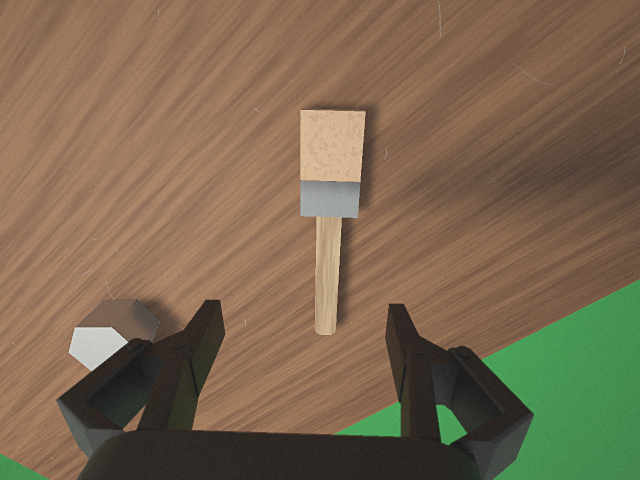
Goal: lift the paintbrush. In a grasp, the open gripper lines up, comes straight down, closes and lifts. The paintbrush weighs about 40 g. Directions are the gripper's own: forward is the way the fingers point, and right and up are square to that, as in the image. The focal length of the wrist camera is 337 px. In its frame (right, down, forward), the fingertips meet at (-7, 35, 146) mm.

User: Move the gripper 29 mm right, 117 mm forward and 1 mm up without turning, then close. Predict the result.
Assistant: A finger hits the paintbrush on the way in.

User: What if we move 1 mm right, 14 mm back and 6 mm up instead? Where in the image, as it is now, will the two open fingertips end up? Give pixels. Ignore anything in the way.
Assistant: (213, 330) and (396, 334)

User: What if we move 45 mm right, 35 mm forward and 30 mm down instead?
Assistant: (326, 322) and (453, 325)

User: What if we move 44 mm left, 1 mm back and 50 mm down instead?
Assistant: (147, 397) and (288, 401)

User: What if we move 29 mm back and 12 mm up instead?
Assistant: (194, 345) and (402, 351)
